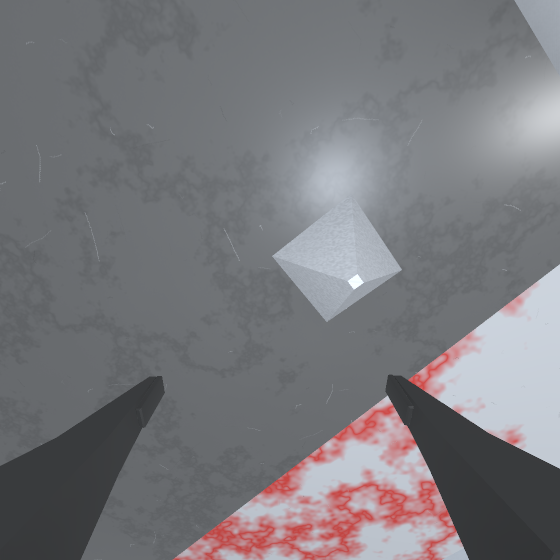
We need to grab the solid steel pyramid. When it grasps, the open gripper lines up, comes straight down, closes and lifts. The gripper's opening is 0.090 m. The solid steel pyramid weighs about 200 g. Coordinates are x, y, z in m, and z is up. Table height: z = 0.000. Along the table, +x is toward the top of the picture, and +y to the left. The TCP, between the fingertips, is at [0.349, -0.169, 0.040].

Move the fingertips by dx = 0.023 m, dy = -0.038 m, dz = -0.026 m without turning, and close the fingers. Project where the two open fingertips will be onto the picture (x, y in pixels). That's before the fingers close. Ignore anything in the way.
[260, 303] and [447, 303]

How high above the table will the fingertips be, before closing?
0.014 m

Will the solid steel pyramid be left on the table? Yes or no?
Yes

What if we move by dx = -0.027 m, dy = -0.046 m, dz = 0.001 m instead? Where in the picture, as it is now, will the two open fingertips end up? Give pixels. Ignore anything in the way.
[279, 434] and [483, 432]

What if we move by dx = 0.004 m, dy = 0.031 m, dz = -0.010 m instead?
[101, 361] and [308, 360]
